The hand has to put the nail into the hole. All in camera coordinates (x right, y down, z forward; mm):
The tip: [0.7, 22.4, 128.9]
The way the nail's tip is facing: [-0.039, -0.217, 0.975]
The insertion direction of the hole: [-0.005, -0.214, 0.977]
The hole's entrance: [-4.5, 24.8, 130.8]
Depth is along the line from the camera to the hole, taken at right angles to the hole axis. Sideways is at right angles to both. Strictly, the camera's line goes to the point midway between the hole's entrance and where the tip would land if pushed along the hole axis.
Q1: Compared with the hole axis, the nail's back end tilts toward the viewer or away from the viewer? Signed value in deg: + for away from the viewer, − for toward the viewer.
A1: 0
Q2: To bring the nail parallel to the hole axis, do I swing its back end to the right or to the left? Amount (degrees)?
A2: Left, 2°
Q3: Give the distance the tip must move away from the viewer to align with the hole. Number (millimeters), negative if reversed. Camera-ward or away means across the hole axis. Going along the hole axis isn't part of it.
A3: 3
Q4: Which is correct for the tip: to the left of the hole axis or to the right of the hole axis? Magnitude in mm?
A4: Right, 5 mm
